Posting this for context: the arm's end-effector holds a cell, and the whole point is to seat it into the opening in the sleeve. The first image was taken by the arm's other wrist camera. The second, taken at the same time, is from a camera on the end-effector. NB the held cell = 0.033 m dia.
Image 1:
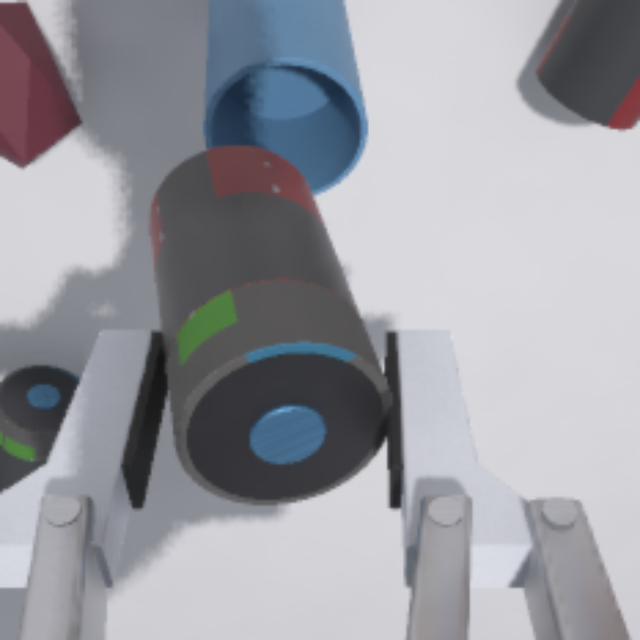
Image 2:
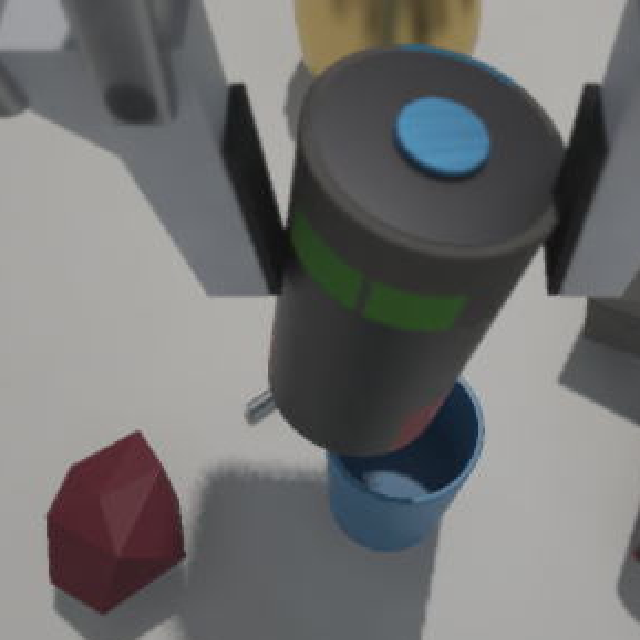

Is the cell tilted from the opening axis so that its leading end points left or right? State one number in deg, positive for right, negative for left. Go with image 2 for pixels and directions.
-7
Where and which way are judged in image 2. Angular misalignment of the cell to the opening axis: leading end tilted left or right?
Left
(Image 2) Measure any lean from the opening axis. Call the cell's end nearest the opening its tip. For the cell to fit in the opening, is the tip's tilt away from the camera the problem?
No
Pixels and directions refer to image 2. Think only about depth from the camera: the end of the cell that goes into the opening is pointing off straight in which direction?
Toward the camera
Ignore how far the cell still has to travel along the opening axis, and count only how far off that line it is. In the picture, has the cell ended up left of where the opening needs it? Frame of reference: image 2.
Yes
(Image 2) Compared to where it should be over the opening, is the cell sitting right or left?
left
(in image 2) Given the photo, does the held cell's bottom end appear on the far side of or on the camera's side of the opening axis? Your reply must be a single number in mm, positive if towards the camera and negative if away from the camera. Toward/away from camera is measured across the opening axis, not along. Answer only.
1.8
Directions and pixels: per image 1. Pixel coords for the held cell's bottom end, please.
[233, 220]
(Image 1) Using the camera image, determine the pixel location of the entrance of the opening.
[286, 134]
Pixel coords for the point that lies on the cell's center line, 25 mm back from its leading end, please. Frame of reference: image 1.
[252, 292]
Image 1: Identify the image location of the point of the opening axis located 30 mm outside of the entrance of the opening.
[292, 215]
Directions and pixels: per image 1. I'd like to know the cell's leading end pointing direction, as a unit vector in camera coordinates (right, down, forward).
[-0.23, -0.61, 0.76]
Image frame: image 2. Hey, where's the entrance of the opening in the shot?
[405, 425]
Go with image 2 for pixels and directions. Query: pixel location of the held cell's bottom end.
[356, 375]
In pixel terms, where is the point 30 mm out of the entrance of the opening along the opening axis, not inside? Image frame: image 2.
[418, 376]
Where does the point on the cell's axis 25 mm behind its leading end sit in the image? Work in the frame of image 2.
[381, 304]
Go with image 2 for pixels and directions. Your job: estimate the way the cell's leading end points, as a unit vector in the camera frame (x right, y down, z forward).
[-0.23, 0.43, 0.87]
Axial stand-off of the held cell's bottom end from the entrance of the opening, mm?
30.0 mm
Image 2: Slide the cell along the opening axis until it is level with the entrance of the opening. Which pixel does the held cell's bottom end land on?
[353, 424]
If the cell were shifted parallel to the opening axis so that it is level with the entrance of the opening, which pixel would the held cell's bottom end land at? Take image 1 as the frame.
[233, 137]
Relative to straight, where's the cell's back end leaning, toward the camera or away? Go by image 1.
It's leaning toward the camera.
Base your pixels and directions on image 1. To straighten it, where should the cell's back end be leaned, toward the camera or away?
It should be leaned away from the camera.
